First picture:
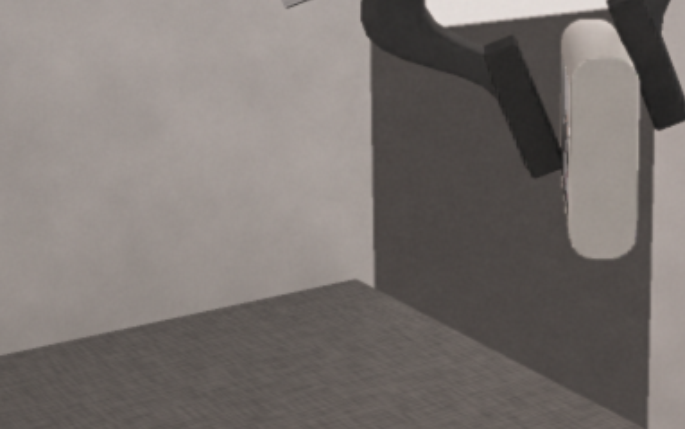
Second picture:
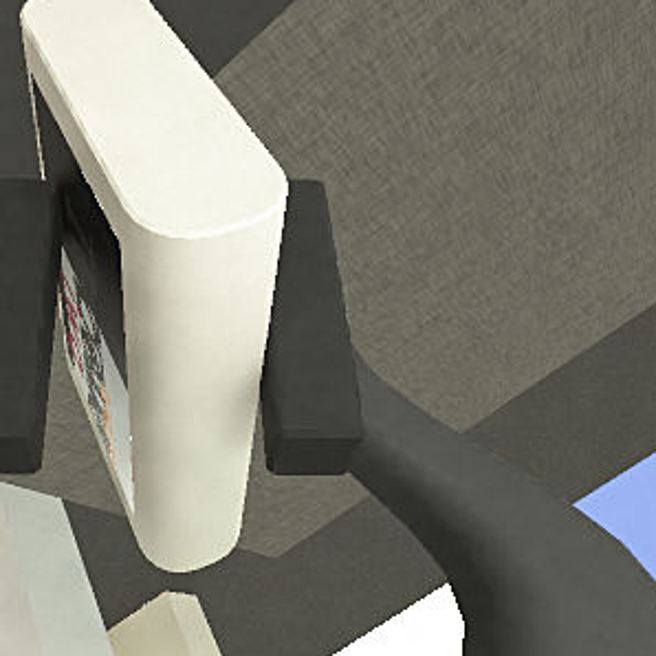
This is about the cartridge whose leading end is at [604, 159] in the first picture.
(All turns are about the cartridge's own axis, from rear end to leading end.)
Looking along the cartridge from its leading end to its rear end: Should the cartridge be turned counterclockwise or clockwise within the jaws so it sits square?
Counterclockwise
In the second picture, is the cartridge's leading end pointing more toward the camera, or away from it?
Away
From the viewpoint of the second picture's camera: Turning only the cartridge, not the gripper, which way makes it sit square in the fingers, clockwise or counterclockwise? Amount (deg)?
Clockwise, 21.8°
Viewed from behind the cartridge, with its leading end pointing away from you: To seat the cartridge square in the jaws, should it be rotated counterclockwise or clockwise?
Clockwise
